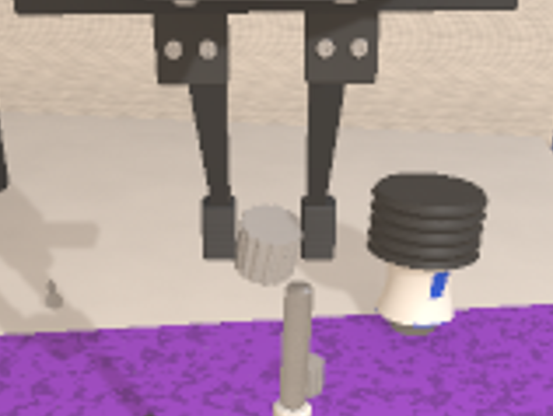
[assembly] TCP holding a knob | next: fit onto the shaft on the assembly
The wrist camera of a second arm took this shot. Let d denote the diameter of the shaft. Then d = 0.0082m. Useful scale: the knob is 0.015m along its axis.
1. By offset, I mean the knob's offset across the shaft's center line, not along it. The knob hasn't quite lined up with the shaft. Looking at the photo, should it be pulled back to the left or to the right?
It should be pulled back to the right.

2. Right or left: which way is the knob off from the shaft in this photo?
It's off to the left.

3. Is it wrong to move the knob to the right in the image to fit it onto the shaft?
No

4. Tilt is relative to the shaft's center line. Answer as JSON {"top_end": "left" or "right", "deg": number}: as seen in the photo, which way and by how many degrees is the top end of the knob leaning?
{"top_end": "right", "deg": 8}

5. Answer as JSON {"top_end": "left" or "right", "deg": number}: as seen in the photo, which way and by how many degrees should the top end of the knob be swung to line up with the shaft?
{"top_end": "left", "deg": 8}

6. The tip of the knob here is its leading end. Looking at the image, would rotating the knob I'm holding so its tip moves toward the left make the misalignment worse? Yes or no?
Yes

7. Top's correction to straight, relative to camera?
19° away from the camera.

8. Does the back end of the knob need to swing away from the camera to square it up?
Yes

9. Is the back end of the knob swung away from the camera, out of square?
No
